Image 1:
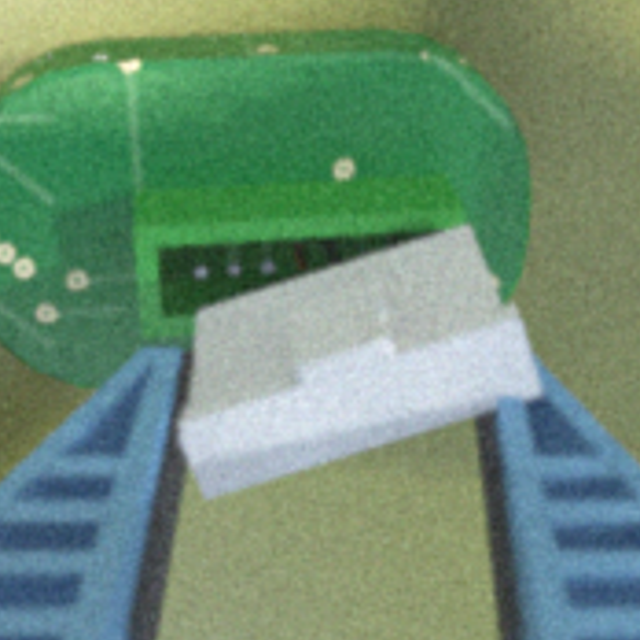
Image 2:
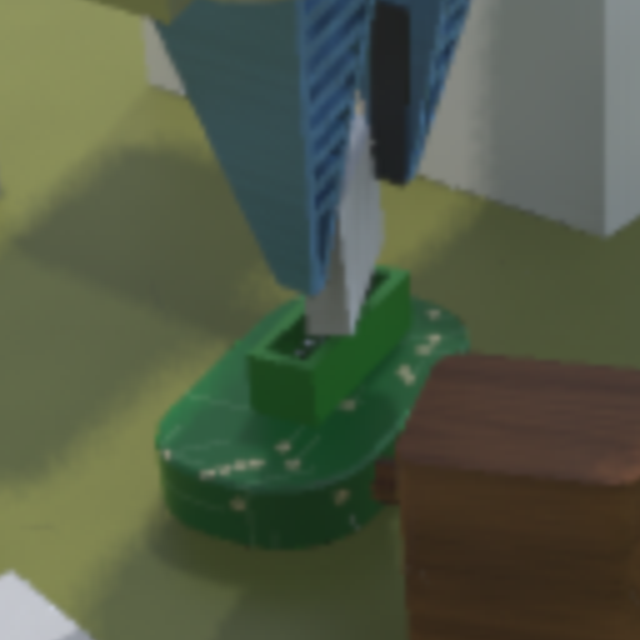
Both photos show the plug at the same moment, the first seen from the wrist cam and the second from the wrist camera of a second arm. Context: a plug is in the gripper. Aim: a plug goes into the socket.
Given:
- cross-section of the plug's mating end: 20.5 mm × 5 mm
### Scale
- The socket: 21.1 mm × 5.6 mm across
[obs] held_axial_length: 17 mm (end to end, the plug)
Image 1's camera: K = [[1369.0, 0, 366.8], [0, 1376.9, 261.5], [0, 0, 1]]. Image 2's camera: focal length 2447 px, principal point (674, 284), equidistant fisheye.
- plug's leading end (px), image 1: (343, 295)
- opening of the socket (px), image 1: (303, 273)
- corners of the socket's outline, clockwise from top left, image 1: (156, 246), (445, 229), (444, 299), (161, 318)
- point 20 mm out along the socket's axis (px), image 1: (335, 402)
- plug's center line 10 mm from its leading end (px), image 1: (352, 358)
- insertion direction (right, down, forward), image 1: [-0.14, -0.38, 0.92]
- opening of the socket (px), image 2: (329, 311)
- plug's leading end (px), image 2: (347, 287)
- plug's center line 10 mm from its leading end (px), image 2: (339, 214)
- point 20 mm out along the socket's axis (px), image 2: (318, 158)
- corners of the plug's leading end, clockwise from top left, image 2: (343, 239), (383, 240), (351, 337), (308, 336)
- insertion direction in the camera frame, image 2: [-0.01, 0.87, 0.50]
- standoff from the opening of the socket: 2 mm
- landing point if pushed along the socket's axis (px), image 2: (348, 302)
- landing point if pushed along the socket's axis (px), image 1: (339, 284)

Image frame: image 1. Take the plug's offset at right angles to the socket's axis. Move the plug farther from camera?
No

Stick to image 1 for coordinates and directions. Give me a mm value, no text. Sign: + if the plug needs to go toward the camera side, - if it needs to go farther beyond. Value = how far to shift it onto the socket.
2

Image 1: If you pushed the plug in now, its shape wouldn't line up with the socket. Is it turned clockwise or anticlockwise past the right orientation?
It's turned anticlockwise past it.

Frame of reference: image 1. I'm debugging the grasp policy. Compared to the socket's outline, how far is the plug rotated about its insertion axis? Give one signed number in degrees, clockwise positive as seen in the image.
-17°

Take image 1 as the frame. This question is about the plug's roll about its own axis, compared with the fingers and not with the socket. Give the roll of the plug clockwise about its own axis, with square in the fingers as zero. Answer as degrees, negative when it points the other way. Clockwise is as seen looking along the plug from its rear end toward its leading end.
-17

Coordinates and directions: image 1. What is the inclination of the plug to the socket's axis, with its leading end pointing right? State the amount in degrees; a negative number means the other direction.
4

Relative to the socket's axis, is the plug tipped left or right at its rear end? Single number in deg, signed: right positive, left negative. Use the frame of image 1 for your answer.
-4

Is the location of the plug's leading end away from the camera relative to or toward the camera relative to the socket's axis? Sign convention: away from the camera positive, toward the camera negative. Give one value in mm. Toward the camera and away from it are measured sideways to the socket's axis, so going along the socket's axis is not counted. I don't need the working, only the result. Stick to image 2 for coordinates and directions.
2

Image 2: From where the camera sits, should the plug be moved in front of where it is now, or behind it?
in front
